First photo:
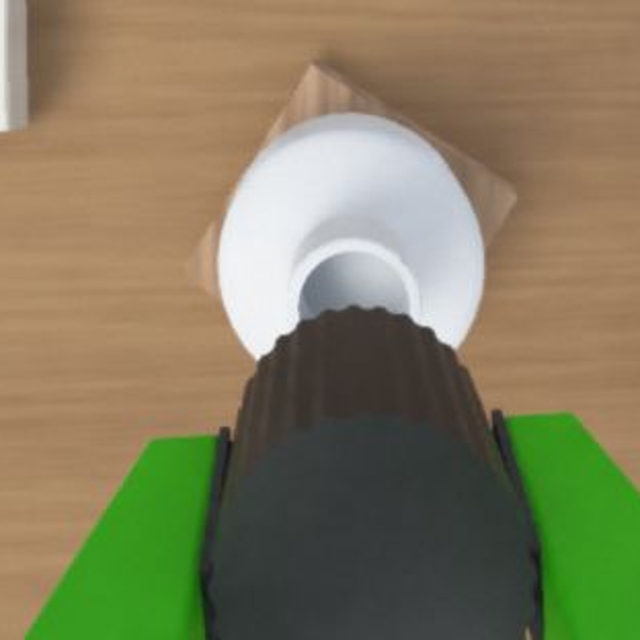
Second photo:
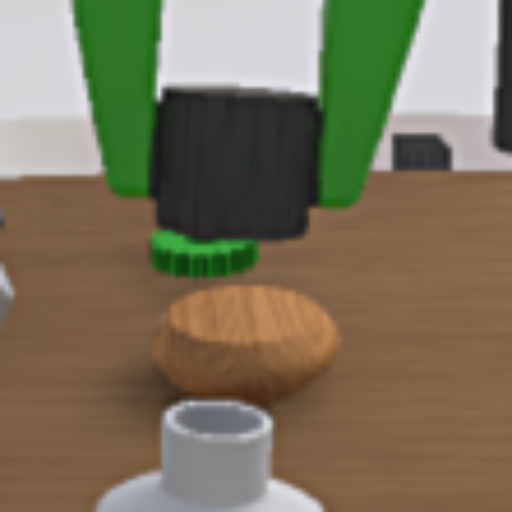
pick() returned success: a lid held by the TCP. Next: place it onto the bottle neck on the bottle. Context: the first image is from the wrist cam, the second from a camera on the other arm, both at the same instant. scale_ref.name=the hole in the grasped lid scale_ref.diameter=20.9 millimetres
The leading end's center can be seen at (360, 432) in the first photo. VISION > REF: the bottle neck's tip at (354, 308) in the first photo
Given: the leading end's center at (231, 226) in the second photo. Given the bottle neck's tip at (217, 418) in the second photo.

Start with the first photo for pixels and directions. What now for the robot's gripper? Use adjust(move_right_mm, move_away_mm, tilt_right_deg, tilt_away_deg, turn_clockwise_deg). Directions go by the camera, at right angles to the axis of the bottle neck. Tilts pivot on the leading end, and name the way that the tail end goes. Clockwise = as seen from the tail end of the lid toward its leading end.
adjust(0.1, 0.0, -1, 0, 0)
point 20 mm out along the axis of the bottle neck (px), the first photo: (357, 368)
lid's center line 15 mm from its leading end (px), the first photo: (367, 517)
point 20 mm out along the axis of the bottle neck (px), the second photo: (224, 313)
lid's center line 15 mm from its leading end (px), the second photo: (236, 141)
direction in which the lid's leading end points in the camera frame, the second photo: [-0.08, 0.95, 0.29]
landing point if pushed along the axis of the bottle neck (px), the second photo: (218, 419)
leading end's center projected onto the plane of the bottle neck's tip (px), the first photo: (353, 308)
